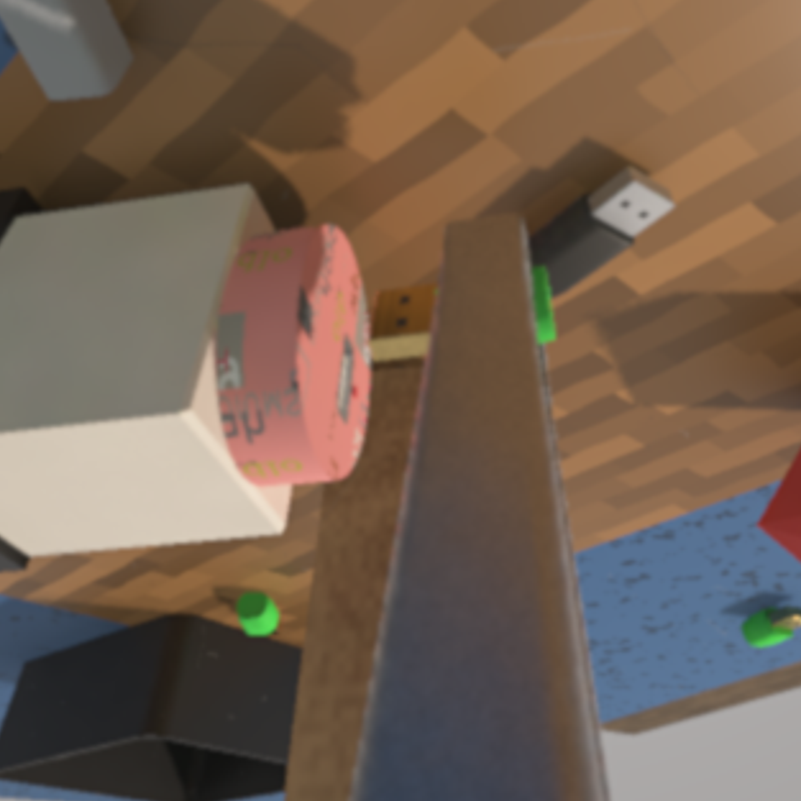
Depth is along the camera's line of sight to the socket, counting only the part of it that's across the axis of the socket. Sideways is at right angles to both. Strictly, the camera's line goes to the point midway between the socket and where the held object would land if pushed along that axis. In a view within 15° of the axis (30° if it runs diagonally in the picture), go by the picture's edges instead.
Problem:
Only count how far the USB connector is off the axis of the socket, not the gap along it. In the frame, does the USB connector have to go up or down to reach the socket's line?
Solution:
It has to go down in the frame.
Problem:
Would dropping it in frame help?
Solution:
Yes
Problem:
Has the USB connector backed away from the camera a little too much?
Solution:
No
